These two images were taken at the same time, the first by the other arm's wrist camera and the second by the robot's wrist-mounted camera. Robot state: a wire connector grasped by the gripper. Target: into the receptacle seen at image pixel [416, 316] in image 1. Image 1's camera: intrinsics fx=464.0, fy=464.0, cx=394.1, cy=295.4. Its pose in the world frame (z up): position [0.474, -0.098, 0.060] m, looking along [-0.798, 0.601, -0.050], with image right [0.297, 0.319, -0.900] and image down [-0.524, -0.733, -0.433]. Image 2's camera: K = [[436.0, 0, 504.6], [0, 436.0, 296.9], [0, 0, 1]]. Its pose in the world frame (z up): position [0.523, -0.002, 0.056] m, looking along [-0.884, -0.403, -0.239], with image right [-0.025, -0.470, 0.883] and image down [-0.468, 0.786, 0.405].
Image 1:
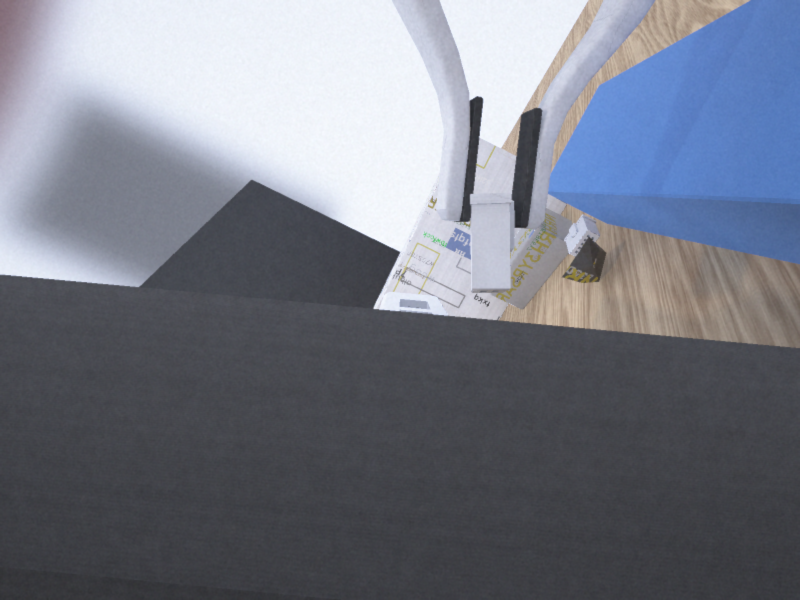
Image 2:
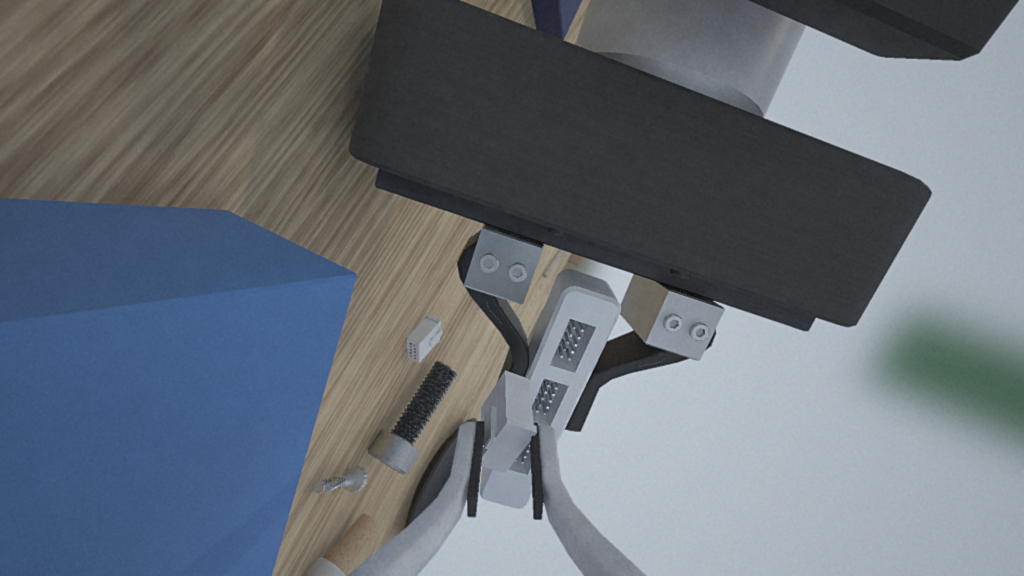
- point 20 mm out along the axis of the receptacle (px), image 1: (425, 227)
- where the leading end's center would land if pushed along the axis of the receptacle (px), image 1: (485, 325)
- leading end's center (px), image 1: (489, 291)
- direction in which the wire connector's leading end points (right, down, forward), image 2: [-0.02, -0.53, 0.85]
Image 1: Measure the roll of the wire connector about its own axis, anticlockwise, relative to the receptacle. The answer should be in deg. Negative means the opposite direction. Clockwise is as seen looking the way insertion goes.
-8
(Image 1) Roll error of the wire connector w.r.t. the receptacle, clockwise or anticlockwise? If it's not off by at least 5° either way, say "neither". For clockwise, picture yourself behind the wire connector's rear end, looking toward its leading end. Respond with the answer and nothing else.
clockwise
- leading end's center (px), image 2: (504, 392)
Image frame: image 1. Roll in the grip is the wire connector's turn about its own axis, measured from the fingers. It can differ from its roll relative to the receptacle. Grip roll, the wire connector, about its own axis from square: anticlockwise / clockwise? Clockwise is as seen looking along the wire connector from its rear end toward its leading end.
clockwise
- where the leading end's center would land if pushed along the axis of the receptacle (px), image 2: (505, 378)
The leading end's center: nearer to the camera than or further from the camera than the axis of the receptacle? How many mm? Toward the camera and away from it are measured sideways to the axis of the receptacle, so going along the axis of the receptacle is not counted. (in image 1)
nearer, 2.5 mm
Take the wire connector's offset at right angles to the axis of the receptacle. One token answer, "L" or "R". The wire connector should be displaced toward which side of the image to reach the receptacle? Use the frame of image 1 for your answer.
L
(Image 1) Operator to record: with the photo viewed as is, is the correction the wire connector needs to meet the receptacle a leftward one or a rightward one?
Leftward
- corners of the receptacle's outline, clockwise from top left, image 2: (543, 378), (569, 385), (550, 426), (525, 419)
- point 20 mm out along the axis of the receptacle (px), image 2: (552, 448)
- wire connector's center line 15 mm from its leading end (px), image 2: (505, 435)
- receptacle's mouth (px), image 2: (547, 403)
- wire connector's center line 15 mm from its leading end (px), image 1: (488, 222)
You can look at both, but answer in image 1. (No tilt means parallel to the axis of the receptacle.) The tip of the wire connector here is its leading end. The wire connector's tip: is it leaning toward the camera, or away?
toward
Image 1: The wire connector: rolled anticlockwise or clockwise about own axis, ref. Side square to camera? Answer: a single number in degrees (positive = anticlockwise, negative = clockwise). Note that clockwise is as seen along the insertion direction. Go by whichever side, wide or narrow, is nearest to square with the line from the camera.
+3
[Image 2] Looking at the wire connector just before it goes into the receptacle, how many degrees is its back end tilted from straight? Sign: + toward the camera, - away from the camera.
-10°
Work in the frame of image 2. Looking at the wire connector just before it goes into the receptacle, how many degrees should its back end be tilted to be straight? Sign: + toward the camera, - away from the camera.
+10°
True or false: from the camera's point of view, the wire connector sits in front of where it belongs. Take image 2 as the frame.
True
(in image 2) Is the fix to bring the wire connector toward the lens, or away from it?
Away from the lens, 9.4 mm.
